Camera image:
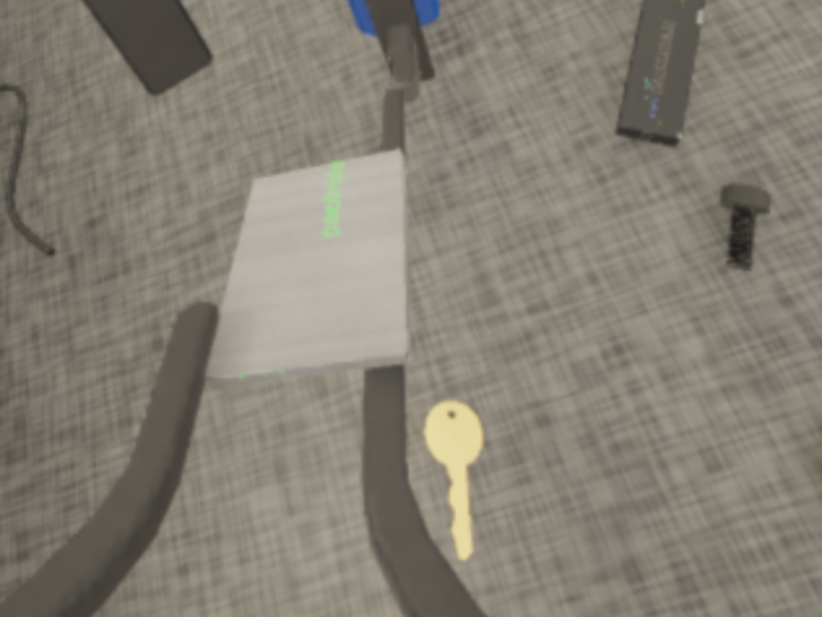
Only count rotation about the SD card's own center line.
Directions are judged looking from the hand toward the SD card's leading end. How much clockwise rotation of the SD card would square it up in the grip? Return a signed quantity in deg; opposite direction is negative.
17
